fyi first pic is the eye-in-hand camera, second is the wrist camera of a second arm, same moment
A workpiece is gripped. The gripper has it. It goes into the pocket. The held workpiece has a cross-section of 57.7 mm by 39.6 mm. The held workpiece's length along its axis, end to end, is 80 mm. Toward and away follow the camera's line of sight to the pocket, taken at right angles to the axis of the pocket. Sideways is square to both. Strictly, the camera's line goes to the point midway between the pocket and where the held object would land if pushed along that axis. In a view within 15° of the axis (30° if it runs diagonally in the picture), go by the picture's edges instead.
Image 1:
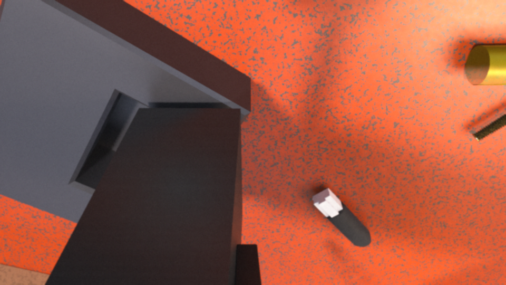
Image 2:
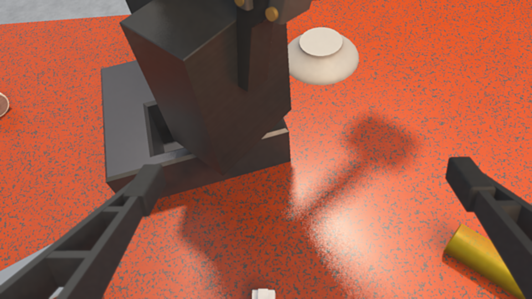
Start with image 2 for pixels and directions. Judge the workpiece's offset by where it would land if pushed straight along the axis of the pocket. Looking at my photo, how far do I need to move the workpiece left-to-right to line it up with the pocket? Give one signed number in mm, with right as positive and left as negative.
-19.8 mm
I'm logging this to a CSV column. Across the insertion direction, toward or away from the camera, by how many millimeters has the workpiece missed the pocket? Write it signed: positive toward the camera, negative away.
22.3
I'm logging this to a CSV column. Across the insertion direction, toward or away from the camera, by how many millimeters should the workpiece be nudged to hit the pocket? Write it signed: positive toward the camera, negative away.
-22.3
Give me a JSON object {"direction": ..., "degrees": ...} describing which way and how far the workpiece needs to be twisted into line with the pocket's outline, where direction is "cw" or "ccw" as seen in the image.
{"direction": "cw", "degrees": 33.6}
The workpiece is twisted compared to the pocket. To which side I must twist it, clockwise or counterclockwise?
Clockwise
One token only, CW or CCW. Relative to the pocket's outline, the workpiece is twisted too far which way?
CCW
